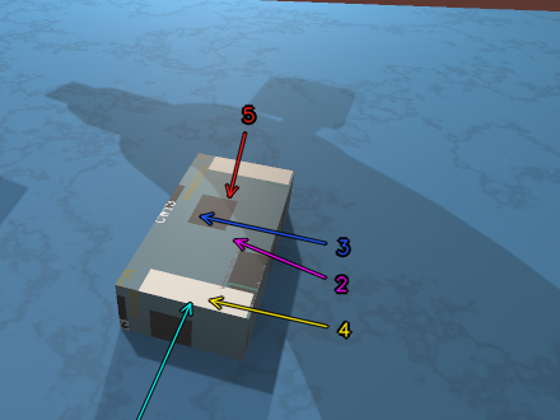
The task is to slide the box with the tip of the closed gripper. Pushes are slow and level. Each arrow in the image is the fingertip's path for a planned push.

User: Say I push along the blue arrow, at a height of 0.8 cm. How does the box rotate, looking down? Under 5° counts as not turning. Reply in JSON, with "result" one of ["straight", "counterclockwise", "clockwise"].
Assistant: {"result": "counterclockwise"}

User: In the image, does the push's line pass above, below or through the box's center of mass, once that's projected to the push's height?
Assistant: Above it

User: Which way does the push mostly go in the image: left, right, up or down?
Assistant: left
